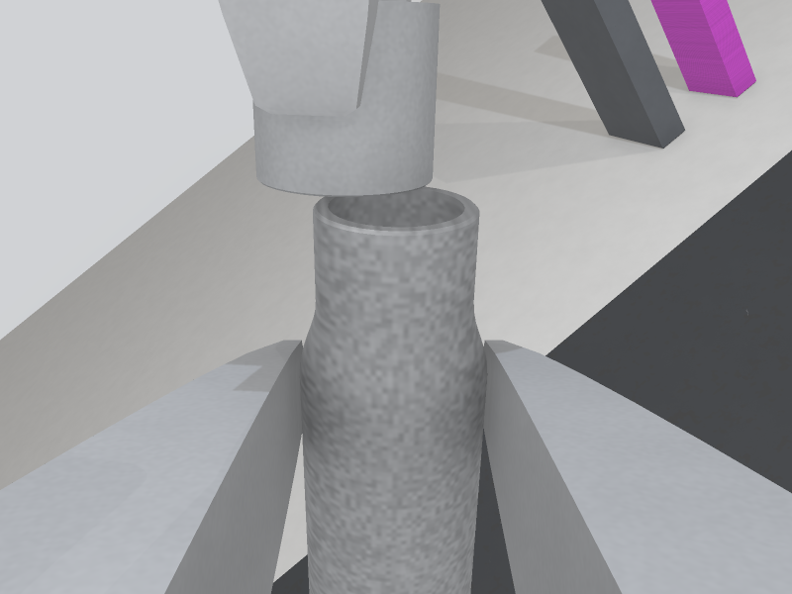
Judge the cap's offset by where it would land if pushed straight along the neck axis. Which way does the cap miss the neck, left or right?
left

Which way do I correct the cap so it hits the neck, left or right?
right

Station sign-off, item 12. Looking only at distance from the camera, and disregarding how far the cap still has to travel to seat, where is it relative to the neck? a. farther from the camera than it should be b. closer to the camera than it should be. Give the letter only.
a

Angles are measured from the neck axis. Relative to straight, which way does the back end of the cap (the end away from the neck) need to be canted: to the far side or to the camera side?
Camera side

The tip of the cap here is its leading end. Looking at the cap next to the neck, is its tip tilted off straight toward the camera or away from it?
Its tip is tilted off toward the camera.
